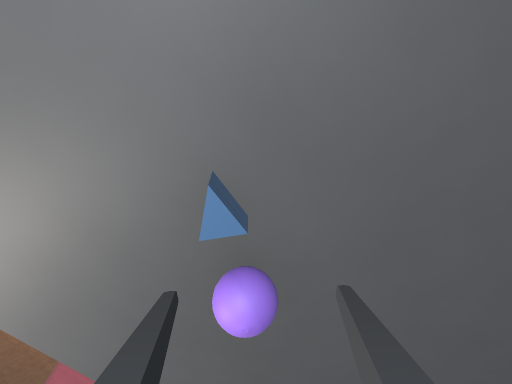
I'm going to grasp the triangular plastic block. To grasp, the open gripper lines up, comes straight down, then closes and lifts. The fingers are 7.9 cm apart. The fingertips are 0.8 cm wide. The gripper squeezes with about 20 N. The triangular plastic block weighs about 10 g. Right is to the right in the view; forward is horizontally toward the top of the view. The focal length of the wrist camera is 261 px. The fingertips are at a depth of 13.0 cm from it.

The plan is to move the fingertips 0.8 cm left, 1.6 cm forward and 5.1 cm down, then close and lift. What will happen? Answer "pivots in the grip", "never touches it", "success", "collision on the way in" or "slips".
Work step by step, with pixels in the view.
Open fingertips: [180, 213] and [304, 209]
Their height above the table: 0.9 cm
Way in: clear.
The fingers overlap it by 1.1 cm from their tips.
Width at the pads: 2.8 cm
Once gripped, the pads press on it about 25° from head-on.
Weight: about 10 g
Center of mass: [220, 212], 0.1 cm horizontally from the middle of where it's gripped
The pads can hold that.
Answer: success

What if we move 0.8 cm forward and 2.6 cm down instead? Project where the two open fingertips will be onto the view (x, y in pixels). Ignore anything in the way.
[186, 248] and [324, 243]
